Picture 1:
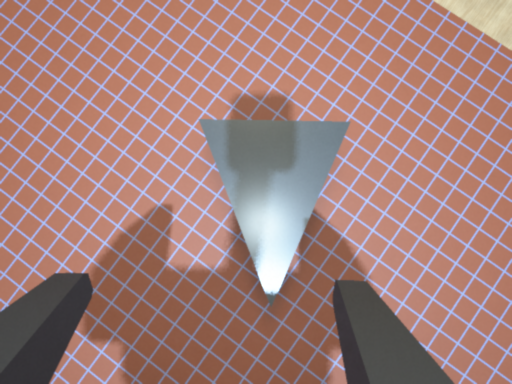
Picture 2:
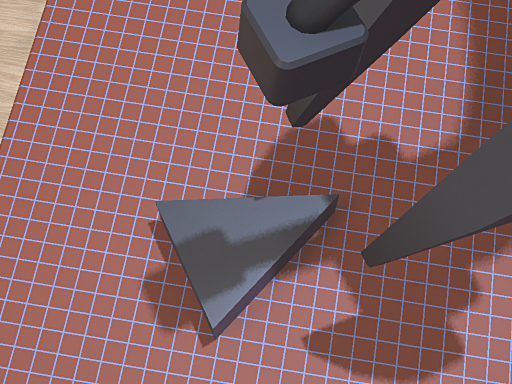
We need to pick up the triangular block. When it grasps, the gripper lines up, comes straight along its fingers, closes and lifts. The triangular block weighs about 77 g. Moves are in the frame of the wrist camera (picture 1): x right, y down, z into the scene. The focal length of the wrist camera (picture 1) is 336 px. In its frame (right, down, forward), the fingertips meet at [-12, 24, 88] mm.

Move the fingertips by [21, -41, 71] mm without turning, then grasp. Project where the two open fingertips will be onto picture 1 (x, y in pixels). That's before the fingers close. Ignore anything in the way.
[208, 155] and [343, 158]

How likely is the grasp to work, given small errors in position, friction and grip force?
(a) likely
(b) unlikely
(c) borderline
b

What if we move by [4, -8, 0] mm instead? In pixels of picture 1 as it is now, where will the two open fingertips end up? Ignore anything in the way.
[107, 249] and [350, 255]

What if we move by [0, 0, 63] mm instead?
[159, 244] and [301, 247]
